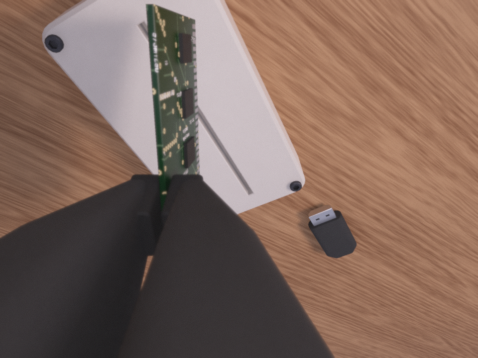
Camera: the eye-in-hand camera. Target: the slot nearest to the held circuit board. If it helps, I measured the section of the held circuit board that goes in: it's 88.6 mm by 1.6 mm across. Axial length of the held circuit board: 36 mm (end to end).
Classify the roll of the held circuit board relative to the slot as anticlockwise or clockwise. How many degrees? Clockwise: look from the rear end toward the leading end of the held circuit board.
Clockwise, 26 degrees

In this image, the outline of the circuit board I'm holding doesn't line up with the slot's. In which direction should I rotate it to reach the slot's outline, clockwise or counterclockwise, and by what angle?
Counterclockwise, 26°.

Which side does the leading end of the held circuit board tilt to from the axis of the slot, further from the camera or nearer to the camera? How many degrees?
Further, 18 degrees

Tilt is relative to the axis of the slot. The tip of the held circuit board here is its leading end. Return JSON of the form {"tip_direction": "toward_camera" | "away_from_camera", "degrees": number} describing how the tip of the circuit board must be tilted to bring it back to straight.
{"tip_direction": "toward_camera", "degrees": 18}

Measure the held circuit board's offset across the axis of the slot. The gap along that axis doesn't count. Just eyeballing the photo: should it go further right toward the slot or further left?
It should go further right.

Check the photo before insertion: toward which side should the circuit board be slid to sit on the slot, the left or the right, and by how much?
The right, 2.4 mm

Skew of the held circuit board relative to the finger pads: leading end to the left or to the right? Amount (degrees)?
Right, 6 degrees

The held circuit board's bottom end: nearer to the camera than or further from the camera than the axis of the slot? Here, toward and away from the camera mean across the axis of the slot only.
Nearer

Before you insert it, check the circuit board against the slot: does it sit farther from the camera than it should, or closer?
Closer

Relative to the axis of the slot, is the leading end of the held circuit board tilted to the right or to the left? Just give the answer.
Right

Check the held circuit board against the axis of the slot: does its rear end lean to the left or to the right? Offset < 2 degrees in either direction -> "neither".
Left
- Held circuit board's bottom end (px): (197, 163)
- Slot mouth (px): (205, 125)
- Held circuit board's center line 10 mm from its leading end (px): (190, 173)
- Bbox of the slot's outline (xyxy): [139, 24, 252, 194]
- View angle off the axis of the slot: 31 degrees
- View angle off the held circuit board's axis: 22 degrees
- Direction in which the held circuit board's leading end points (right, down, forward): [0.11, -0.35, 0.93]
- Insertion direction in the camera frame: [-0.05, -0.64, 0.77]
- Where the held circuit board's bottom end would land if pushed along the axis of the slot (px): (200, 116)
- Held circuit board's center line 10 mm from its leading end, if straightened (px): (196, 182)
